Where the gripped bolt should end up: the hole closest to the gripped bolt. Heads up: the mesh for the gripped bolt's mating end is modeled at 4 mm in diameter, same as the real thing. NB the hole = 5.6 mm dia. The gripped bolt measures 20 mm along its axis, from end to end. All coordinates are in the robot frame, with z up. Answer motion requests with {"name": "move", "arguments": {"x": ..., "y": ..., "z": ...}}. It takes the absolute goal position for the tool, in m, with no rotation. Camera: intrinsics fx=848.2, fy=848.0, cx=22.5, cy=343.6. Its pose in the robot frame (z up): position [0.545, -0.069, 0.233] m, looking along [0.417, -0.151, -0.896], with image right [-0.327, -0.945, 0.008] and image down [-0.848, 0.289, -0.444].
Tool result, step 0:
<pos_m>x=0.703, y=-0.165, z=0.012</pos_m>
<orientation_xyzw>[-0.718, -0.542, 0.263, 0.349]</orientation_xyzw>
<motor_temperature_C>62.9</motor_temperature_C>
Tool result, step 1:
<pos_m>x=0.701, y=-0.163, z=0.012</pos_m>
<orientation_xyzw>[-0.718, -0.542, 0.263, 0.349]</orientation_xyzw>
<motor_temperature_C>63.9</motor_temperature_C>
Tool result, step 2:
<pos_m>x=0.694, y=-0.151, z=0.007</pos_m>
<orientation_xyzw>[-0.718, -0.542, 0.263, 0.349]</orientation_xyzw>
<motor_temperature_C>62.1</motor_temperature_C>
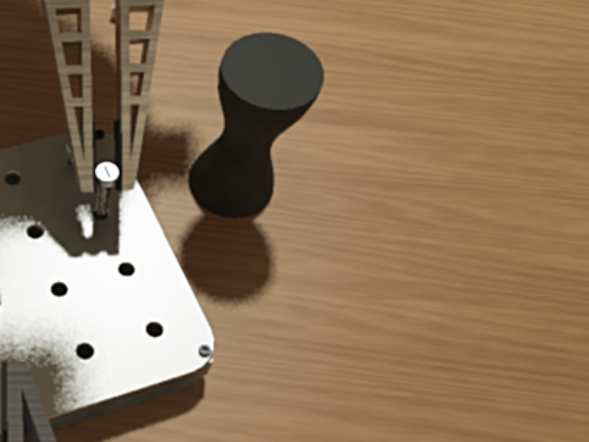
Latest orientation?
[-0.718, -0.542, 0.263, 0.349]
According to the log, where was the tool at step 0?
x=0.703, y=-0.165, z=0.012
